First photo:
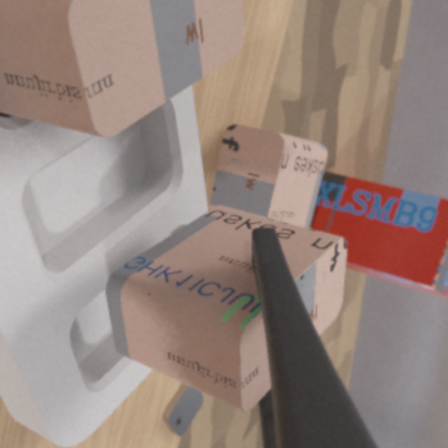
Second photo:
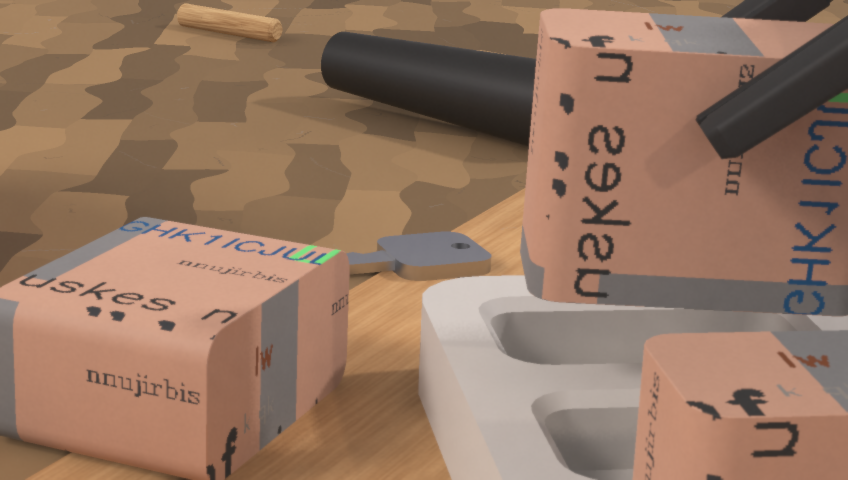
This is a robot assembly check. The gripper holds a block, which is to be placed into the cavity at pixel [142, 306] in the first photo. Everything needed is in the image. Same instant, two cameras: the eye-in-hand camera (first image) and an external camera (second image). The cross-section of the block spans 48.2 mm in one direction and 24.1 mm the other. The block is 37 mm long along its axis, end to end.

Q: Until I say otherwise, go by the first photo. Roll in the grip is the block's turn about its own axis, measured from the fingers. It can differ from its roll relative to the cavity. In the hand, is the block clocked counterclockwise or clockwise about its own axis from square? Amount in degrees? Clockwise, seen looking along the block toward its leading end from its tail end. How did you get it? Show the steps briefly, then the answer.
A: Across its leading end, its midline runs from x=169, y=235 to x=177, y=313
Square in the fingers, that would run from x=169, y=235 to x=177, y=313
So it's rolled about 0°
Answer: 0°

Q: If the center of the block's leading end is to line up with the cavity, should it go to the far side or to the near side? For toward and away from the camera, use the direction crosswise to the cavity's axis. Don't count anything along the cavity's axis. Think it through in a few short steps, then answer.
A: The first photo: leading end at x=173, y=276, cavity at x=142, y=306
The second photo: leading end at x=684, y=279, cavity at x=654, y=326
Let g be the gap along the axis, d the offset away from the first photo's camera, and s the offset downward in the first photo
s ≈ -10.8 mm
In the first photo it looks 4.5 mm out along the axis: 0.82 g + 0.57 d + 0.02 s = 4.5
In the second photo it looks 3.8 mm across the axis (right is positive): -0.85 d + 0.53 s = 3.8
Solving: g = 13.5 mm, d = -11.2 mm
Answer: far side

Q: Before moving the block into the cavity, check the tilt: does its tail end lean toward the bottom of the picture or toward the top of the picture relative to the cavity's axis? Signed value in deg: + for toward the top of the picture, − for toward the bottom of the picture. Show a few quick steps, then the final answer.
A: Leading end at x=173, y=276
20 mm back along its center line: x=237, y=298
If it were straight, that would be at x=237, y=299
The difference has a component of 0.8 px toward the top of the picture
At about 4.05 px/mm, that's 0.8 / 4.05 = 0.2 mm
Its tail end leans asin(0.2 / 20) = 1° that way, so its leading end points toward the bottom of the picture
Answer: +1

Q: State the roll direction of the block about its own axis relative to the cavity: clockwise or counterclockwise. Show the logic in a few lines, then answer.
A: Across its leading end, its midline runs from x=169, y=235 to x=177, y=313
Matched to the cavity, that would run from x=165, y=238 to x=181, y=310
So it's rolled about 8° clockwise
Answer: clockwise

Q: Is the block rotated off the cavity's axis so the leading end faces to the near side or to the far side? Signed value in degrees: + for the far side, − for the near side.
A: +2

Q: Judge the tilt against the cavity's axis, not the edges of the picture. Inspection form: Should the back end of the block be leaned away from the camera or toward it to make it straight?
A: The back end should be leaned 2° away from the camera.

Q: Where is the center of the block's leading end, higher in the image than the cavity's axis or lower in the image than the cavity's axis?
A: higher

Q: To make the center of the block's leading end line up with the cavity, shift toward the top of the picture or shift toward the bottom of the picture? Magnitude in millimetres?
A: 10.8 mm down
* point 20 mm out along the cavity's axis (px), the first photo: x=198, y=328
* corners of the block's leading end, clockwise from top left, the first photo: x=102, y=278, x=224, y=200, x=227, y=274, x=116, y=360
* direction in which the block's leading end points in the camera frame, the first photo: [-0.81, -0.30, 0.51]
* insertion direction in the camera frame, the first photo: [-0.82, -0.31, 0.48]
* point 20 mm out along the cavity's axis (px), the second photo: x=664, y=206
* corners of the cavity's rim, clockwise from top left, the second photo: x=485, y=300, x=775, y=296, x=833, y=353, x=517, y=360
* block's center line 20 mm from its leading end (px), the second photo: x=700, y=150
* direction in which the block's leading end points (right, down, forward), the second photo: [-0.06, 0.94, 0.33]
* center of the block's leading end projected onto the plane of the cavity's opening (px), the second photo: x=676, y=363
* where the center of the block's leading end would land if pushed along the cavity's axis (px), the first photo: x=134, y=261

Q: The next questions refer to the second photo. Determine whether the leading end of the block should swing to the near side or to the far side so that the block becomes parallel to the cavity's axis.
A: near side

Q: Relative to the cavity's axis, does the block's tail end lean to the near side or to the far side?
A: near side
